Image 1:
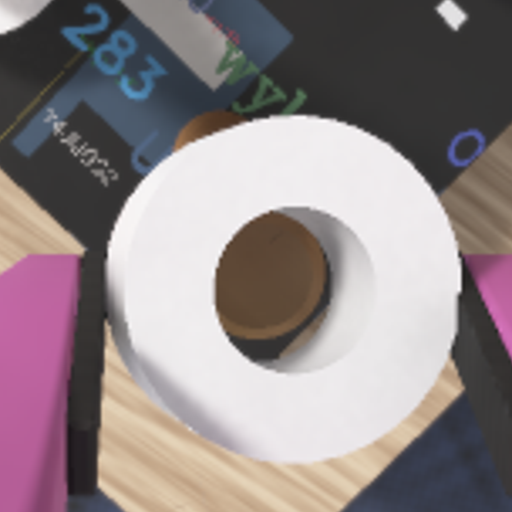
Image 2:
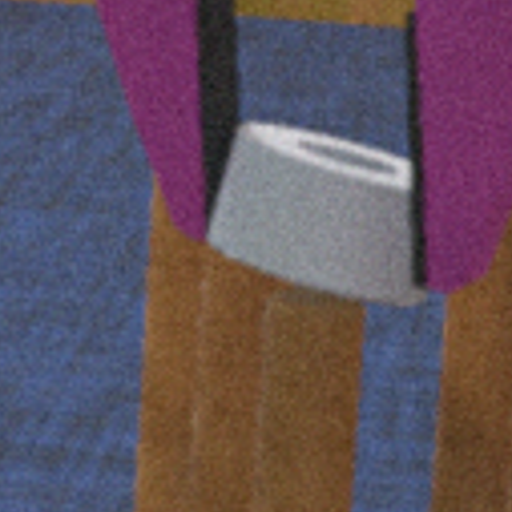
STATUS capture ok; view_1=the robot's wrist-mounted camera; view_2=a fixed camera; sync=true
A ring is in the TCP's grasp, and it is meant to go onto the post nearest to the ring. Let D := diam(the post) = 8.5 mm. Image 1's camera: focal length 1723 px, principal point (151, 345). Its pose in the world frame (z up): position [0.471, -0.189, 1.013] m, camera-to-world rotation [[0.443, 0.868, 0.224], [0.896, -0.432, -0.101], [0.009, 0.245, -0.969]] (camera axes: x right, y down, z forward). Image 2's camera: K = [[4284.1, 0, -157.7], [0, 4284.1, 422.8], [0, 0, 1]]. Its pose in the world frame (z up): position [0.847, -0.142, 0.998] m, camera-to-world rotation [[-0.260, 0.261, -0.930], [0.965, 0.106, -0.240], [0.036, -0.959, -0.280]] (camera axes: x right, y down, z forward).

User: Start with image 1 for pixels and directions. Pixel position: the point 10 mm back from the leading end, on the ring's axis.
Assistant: (295, 290)
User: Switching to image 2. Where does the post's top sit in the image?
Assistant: (316, 296)
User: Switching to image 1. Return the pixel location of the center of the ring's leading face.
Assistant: (258, 285)
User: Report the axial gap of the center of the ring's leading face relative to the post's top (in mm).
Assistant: 2
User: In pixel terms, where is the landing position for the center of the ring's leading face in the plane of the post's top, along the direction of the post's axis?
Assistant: (256, 278)
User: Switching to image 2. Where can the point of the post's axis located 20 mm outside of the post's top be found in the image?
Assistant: (332, 65)
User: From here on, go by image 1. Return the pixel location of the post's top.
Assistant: (259, 276)
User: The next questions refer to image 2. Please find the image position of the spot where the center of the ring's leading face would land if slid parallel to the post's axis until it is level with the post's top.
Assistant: (314, 296)
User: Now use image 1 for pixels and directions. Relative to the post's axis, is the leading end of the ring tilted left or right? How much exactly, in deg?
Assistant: 8° left
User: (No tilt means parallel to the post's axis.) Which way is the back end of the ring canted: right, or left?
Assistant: It's canted right.
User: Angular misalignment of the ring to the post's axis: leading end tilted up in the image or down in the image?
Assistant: Down
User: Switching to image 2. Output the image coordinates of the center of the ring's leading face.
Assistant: (315, 270)
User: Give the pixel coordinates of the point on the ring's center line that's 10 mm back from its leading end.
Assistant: (349, 158)
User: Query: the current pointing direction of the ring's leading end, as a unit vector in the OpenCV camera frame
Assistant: [-0.26, 0.94, 0.22]
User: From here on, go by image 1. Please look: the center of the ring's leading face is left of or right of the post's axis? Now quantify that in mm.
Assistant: 0 mm
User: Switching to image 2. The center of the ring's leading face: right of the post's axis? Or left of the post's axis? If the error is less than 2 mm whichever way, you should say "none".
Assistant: none
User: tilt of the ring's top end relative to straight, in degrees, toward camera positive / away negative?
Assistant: -4°
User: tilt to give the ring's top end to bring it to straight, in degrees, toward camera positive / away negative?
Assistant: +4°
